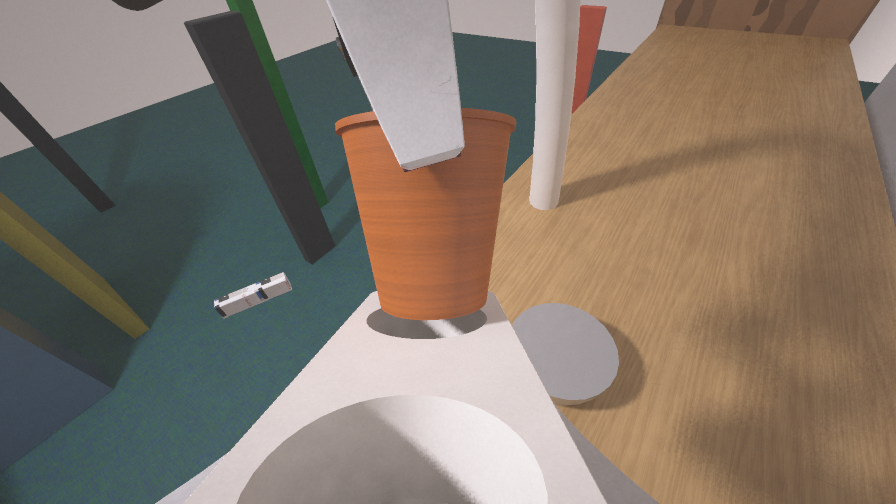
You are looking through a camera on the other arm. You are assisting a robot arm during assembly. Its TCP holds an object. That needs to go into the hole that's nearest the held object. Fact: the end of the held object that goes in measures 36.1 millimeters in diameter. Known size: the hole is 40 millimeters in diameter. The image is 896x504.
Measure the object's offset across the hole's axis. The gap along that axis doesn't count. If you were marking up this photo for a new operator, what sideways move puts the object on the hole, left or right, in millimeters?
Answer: Left, 2 mm
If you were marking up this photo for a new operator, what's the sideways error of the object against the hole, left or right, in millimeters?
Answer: Right, 2 mm
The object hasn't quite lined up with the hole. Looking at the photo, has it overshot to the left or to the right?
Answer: It has overshot to the right.
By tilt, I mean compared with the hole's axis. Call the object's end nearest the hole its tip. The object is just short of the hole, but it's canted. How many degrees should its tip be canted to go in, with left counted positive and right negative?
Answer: +2°
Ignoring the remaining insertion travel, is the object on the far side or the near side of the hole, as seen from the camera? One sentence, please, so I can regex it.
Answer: It is on the far side.
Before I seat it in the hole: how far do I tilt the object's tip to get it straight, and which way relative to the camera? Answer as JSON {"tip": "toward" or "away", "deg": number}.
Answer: {"tip": "toward", "deg": 3}
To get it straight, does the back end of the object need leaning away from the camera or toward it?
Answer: Away from the camera
